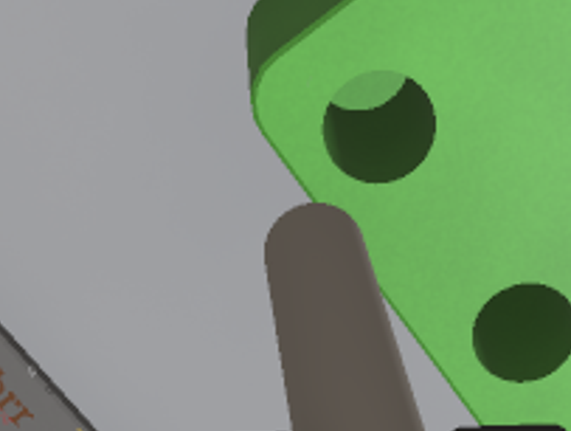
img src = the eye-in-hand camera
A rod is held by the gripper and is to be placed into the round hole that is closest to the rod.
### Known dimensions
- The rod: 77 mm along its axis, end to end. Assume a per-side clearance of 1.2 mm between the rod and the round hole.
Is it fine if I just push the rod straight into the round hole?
Not yet. Shift the rod 10.5 mm right and 5.2 mm closer to the camera. Then slide it straight in.
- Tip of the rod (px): (314, 252)
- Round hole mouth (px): (379, 127)
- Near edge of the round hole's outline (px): (368, 71)
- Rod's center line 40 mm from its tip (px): (347, 391)
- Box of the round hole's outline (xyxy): [322, 70, 435, 183]
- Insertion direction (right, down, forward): [-0.02, -0.53, 0.84]
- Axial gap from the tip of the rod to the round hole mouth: 23.1 mm
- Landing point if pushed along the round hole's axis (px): (305, 187)
